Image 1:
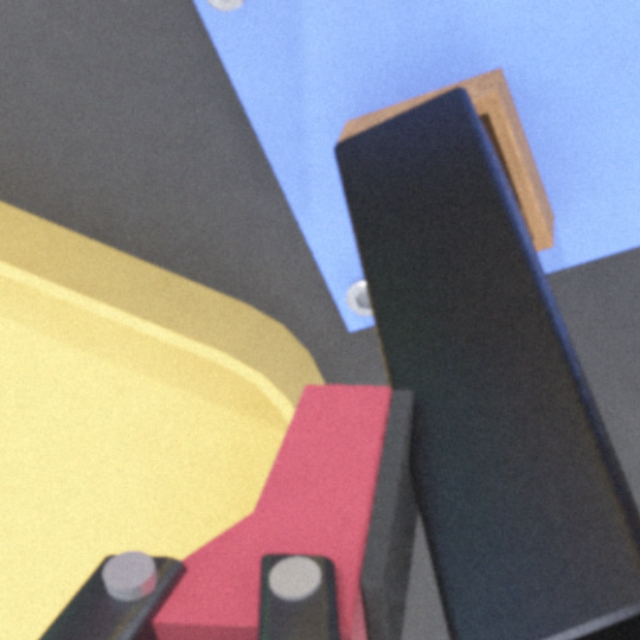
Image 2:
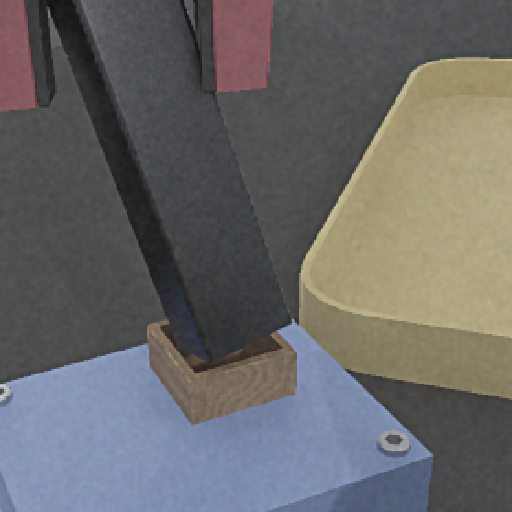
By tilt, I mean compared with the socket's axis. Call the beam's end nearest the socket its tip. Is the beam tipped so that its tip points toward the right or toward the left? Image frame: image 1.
Its tip points toward the left.
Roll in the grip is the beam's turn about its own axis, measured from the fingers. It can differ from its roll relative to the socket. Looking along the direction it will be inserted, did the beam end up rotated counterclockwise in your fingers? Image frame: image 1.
Yes
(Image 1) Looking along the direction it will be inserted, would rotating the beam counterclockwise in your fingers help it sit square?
No
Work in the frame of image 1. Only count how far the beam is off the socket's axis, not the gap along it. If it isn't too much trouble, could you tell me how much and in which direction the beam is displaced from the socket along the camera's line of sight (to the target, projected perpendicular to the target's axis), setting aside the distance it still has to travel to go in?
6 mm toward the camera
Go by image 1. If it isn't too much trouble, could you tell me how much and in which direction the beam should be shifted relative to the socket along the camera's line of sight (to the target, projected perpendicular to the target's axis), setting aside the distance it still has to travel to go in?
6 mm away from the camera
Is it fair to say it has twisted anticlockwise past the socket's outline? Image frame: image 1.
Yes
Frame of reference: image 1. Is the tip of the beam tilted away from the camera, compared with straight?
No
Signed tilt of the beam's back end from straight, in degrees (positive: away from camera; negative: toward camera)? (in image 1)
+10°
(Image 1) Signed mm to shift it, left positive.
-4 mm
